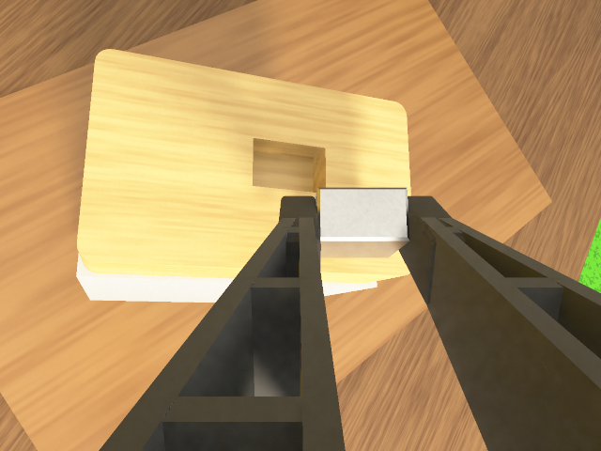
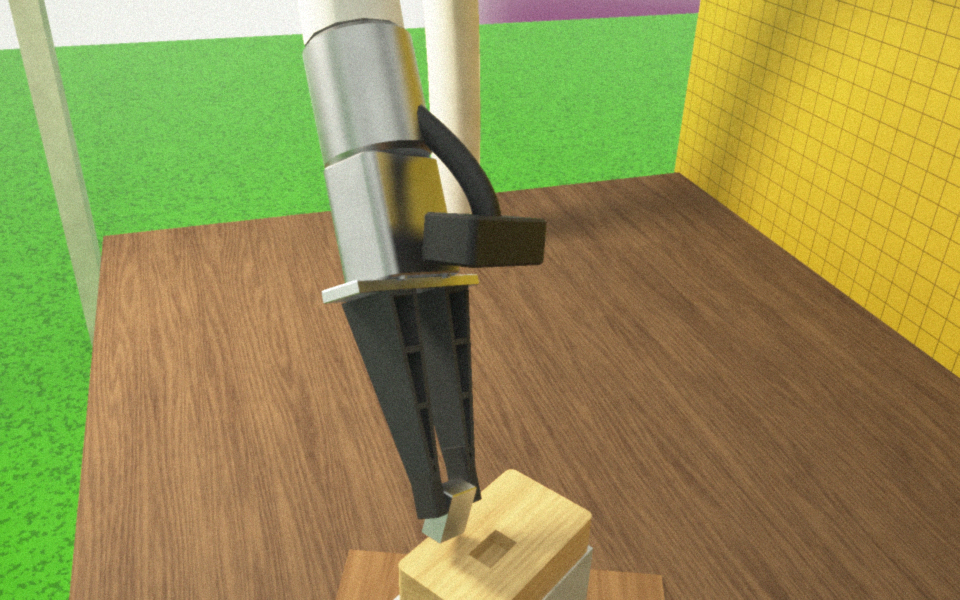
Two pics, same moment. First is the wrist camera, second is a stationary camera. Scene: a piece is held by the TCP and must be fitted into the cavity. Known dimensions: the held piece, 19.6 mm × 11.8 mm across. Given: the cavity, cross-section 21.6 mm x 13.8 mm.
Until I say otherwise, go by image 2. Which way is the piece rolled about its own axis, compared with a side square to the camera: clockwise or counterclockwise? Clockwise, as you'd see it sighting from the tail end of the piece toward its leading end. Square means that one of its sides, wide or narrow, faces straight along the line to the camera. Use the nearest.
clockwise
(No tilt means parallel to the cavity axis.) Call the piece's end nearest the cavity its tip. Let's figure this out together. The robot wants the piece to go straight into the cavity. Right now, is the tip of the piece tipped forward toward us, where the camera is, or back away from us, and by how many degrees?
Forward toward us, 17 degrees.
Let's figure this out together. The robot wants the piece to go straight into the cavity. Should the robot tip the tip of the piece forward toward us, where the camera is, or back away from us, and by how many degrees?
Back away from us, 17 degrees.
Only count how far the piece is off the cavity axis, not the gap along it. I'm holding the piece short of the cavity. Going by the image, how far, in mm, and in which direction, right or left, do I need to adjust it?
24.7 mm, right
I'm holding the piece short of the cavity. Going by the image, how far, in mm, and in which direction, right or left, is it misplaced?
24.7 mm, left
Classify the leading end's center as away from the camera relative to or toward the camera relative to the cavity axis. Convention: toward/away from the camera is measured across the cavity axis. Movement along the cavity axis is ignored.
away
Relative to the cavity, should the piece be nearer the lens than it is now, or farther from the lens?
Nearer
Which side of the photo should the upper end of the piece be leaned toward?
The left.
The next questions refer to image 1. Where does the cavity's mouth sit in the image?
(290, 166)
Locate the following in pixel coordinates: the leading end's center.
(350, 236)
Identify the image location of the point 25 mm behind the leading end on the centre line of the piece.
(362, 214)
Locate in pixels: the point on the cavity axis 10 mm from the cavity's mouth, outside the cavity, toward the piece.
(303, 154)
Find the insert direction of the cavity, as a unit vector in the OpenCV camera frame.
[-0.35, 0.20, 0.91]
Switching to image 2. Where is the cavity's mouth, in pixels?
(493, 548)
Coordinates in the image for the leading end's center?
(443, 533)
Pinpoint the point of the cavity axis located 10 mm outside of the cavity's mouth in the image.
(493, 533)
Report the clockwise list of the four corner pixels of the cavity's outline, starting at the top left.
(468, 554), (495, 529), (517, 542), (490, 568)
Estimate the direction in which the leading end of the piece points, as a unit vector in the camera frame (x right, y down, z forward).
[-0.24, 0.94, 0.24]
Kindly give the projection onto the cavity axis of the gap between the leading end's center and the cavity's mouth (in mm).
7.7 mm
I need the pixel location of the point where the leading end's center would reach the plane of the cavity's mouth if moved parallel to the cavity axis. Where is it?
(442, 544)
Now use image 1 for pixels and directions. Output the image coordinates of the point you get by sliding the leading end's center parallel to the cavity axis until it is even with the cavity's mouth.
(337, 241)
